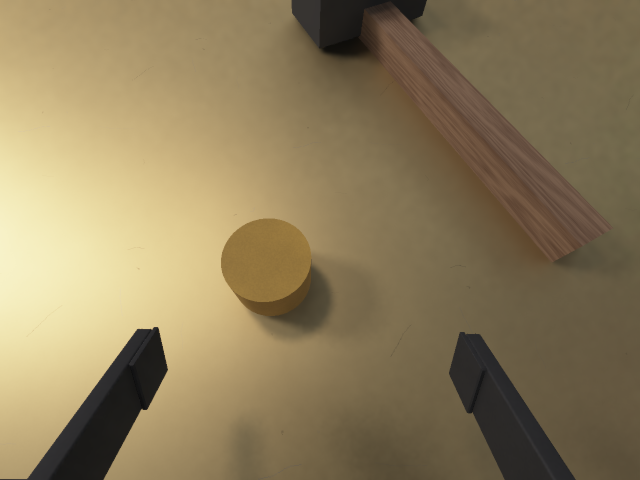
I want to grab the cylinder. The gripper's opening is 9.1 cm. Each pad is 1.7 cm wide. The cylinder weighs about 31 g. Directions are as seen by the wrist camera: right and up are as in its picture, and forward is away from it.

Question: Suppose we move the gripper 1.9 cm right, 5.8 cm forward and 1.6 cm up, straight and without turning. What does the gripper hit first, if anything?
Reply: The cylinder

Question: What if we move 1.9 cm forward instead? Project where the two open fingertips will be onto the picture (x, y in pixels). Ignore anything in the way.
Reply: [188, 331] and [433, 335]

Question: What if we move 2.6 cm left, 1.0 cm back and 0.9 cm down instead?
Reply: [52, 392] and [376, 396]

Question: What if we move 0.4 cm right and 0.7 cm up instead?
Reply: [176, 325] and [465, 330]
